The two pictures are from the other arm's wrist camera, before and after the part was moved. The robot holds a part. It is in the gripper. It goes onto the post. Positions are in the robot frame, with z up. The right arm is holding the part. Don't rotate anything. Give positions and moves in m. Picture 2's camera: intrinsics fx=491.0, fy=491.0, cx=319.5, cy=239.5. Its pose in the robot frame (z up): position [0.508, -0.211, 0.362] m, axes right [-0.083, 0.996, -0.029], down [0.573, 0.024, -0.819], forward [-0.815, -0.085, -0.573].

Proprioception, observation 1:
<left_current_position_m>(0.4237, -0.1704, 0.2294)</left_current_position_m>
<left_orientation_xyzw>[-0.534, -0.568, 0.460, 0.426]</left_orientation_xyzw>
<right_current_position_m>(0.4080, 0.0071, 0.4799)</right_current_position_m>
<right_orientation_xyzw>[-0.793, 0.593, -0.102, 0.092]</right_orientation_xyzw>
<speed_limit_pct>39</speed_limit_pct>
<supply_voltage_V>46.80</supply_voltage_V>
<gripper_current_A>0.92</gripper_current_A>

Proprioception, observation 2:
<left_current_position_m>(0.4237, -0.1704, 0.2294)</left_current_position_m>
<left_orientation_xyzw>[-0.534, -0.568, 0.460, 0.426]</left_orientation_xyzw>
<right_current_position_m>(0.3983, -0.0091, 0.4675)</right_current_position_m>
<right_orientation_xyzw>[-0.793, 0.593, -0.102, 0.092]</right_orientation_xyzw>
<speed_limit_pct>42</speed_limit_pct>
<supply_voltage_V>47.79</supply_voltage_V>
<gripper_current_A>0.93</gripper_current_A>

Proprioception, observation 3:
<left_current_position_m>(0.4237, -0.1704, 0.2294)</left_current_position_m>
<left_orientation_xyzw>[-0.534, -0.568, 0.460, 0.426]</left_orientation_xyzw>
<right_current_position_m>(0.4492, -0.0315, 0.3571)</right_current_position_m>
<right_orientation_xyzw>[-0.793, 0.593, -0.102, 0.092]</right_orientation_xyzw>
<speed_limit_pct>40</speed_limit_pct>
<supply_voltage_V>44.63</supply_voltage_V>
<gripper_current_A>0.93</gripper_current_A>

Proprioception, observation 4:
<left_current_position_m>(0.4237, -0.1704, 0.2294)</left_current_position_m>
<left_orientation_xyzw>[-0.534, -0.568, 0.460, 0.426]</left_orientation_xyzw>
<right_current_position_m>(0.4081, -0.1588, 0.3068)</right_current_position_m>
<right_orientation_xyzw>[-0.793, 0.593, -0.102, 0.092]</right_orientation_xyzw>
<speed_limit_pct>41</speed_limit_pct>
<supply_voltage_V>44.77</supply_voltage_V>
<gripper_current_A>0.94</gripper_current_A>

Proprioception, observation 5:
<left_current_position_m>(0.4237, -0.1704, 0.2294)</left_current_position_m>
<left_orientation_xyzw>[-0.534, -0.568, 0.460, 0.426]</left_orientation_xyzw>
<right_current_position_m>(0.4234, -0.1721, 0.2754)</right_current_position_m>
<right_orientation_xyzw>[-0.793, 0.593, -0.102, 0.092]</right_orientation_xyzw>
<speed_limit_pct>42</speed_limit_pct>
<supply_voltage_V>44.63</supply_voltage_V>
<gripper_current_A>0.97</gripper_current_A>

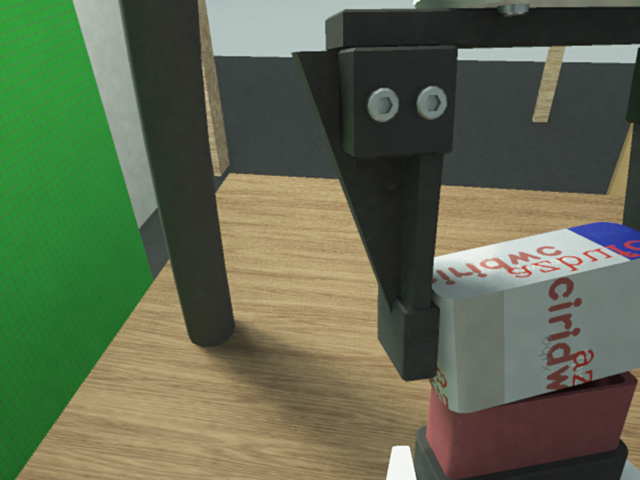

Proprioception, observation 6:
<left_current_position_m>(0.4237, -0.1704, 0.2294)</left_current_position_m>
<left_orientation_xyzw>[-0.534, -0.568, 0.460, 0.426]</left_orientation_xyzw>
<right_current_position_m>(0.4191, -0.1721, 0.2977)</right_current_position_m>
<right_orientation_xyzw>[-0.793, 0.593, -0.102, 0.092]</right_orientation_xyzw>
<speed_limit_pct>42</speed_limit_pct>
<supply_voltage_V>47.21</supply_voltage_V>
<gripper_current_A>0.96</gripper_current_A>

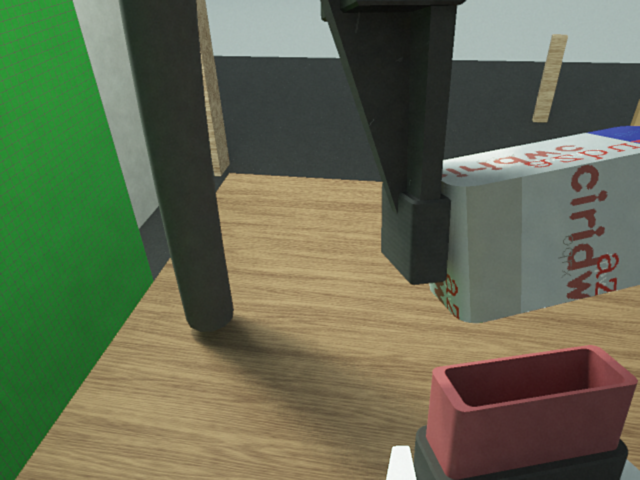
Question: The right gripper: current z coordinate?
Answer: 0.2977
